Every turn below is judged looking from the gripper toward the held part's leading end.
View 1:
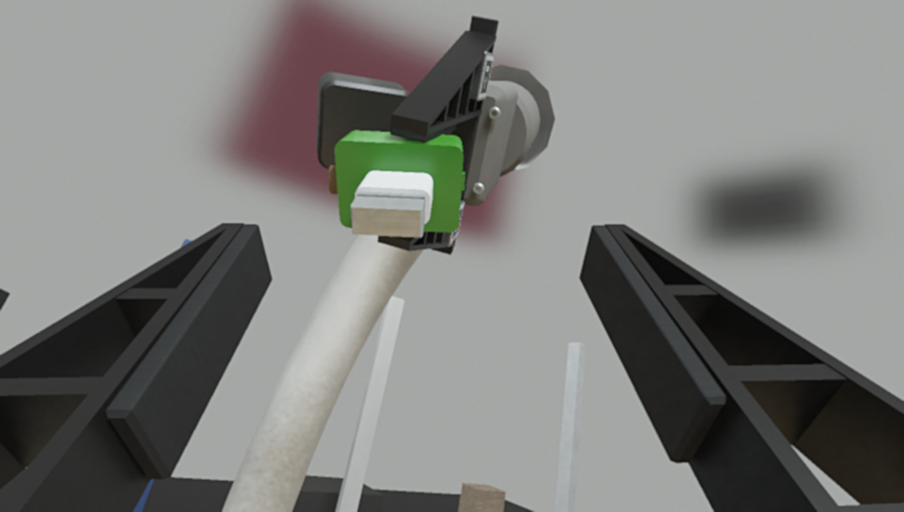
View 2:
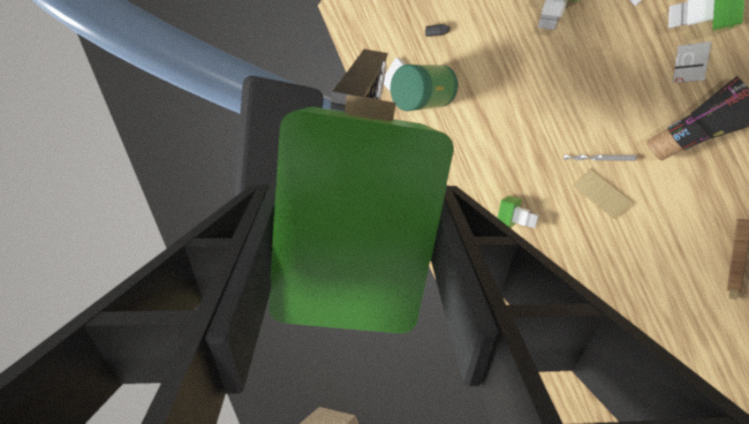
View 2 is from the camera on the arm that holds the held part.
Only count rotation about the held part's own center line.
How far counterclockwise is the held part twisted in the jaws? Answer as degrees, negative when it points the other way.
-7
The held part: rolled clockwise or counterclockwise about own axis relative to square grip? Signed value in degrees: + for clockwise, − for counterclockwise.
+7
